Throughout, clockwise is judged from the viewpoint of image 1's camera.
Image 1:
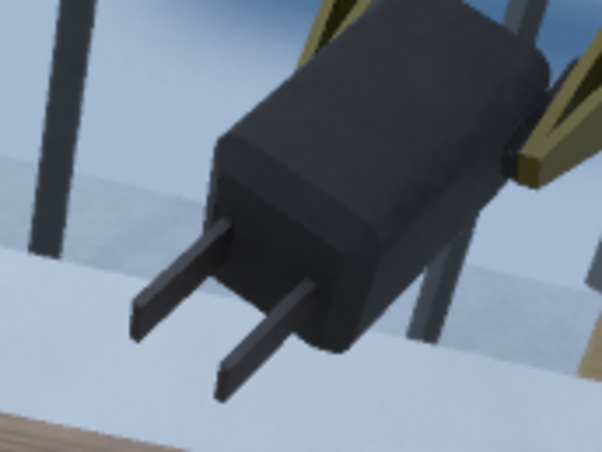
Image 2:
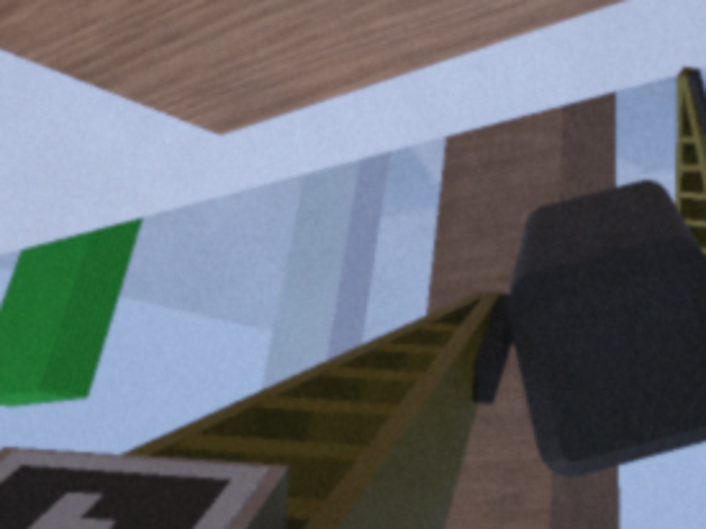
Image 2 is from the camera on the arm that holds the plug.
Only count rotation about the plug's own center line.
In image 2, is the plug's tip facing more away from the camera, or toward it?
away
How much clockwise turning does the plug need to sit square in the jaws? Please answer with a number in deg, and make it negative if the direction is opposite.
-16.1
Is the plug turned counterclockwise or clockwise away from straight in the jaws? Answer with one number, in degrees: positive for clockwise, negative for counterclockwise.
16.1
